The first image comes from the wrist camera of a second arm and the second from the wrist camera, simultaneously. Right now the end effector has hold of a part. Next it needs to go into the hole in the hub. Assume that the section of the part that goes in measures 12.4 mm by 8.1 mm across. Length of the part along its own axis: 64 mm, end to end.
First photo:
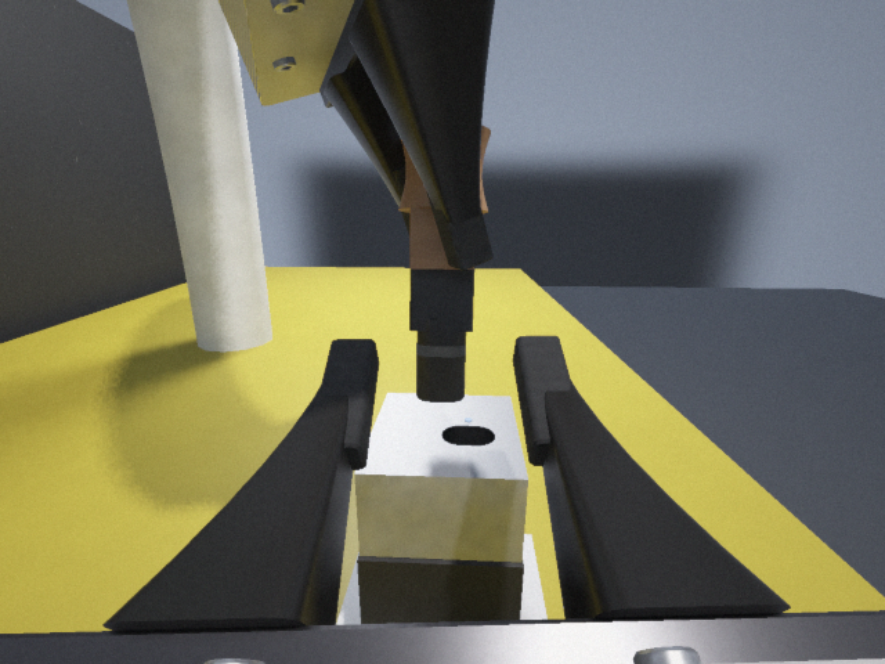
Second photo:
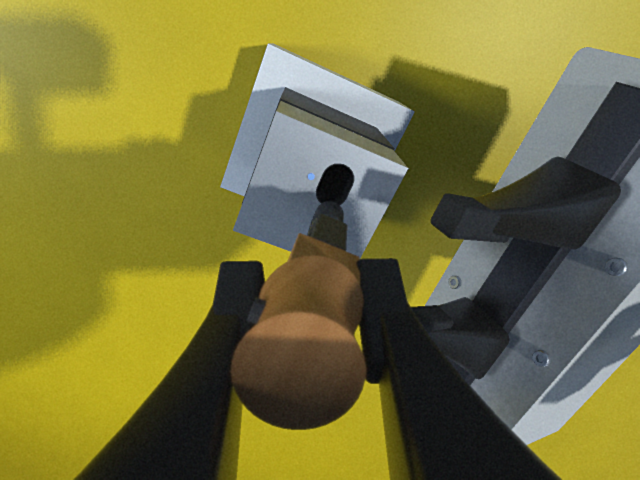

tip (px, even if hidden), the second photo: (326, 221)
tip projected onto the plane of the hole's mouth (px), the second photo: (325, 207)
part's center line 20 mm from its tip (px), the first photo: (441, 319)
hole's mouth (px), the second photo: (334, 186)
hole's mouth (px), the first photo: (468, 435)

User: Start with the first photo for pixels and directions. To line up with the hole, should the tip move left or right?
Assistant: right

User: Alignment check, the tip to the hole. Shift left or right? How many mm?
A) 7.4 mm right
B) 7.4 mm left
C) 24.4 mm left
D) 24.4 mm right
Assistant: A
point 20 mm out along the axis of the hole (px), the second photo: (339, 210)
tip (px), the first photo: (440, 397)

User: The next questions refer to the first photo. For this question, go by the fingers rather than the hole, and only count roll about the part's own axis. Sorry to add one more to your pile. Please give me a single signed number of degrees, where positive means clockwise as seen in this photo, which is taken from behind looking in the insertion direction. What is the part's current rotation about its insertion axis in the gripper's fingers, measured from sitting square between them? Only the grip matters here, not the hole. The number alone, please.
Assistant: 22

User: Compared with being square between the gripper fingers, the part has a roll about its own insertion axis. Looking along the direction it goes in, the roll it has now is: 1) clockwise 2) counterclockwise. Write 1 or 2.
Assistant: 1
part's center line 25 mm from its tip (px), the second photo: (319, 258)

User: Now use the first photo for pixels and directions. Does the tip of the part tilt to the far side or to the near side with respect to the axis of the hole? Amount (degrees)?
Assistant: 7° to the near side
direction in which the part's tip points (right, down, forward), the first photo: [-0.02, 0.99, 0.17]
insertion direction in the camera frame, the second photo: [-0.02, -0.45, 0.89]
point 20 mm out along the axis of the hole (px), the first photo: (470, 363)

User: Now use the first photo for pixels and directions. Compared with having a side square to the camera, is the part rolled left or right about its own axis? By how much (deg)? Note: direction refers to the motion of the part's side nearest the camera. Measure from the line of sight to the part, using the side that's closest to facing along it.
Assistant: 2° left
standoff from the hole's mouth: 10.7 mm
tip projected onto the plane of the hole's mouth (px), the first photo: (440, 434)
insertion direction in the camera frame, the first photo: [-0.01, 0.96, 0.29]
